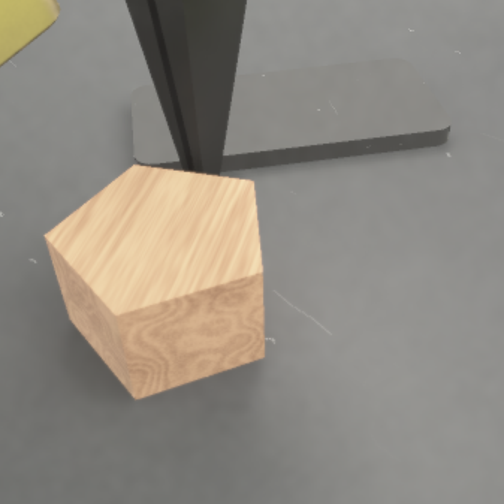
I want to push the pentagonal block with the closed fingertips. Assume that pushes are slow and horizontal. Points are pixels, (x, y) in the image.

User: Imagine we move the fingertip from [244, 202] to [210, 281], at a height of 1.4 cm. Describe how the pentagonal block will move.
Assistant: It slides, and turns clockwise by about 30° (seen from above).
